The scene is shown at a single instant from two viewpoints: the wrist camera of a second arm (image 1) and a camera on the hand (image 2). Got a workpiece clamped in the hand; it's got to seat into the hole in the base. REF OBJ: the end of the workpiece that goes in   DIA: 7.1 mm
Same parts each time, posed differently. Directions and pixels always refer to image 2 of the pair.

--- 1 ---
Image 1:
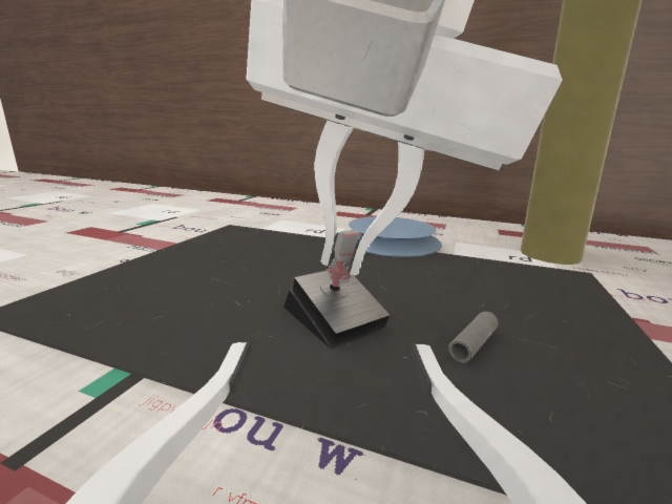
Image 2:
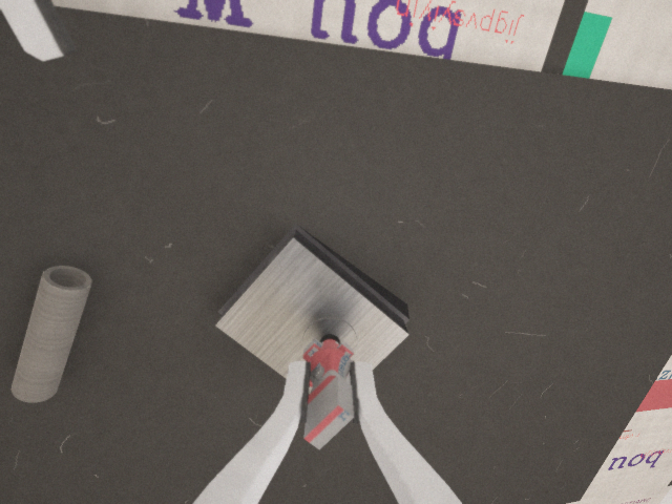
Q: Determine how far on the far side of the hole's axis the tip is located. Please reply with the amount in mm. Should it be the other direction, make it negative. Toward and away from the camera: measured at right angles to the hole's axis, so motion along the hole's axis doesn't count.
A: 0.0
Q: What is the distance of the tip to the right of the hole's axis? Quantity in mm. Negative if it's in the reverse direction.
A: 0.0
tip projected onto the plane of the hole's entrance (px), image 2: (330, 343)
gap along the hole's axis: 3.4 mm

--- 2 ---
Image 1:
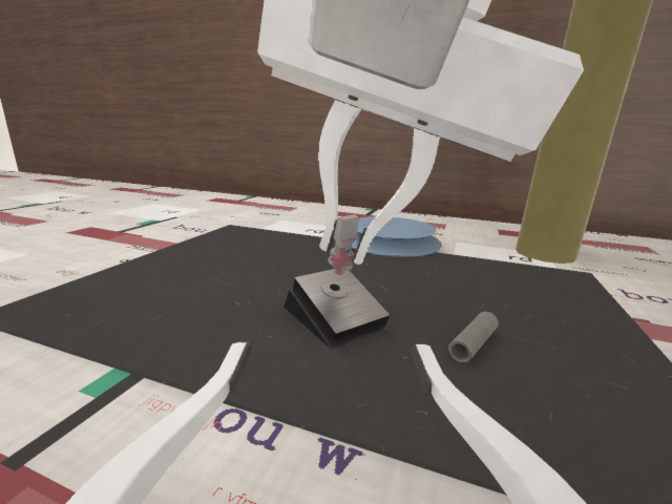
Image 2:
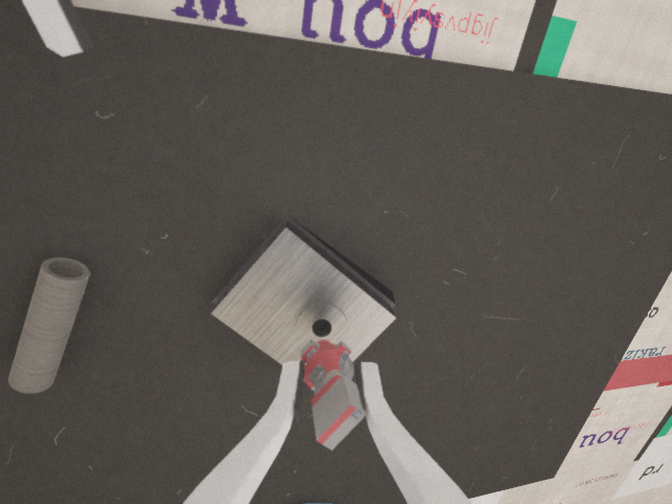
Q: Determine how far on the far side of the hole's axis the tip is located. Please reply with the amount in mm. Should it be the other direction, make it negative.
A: +1.5
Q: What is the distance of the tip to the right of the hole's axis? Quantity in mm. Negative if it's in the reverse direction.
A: +0.1
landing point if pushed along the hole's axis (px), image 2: (322, 331)
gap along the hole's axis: 12.1 mm

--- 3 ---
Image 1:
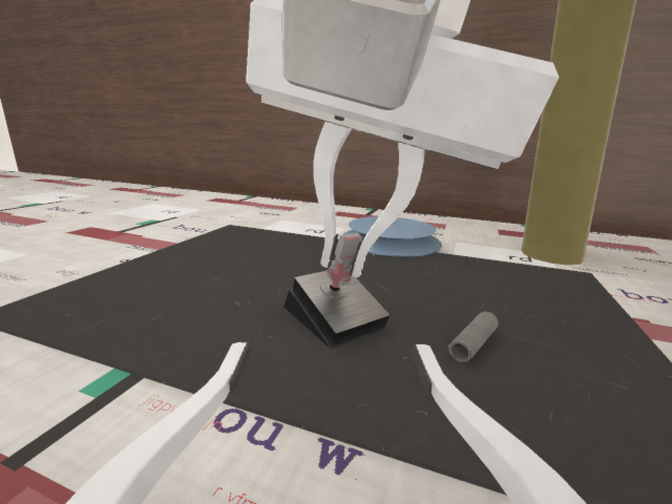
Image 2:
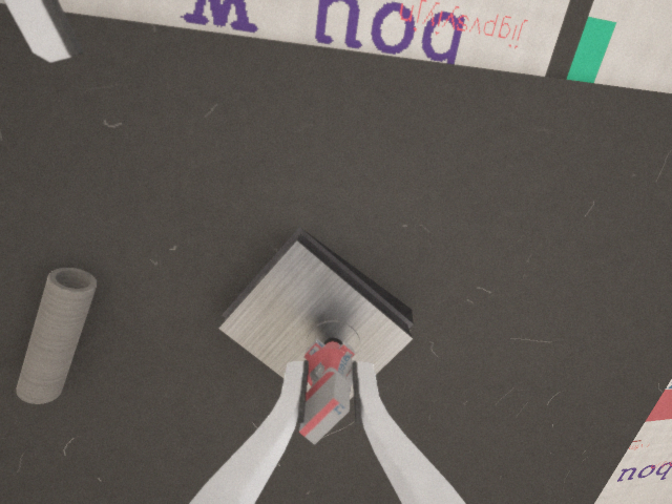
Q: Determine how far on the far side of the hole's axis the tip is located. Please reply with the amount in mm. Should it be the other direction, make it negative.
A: 0.0
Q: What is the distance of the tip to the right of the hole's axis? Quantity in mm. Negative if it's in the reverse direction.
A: 0.0
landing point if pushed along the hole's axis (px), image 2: (333, 347)
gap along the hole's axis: 2.7 mm
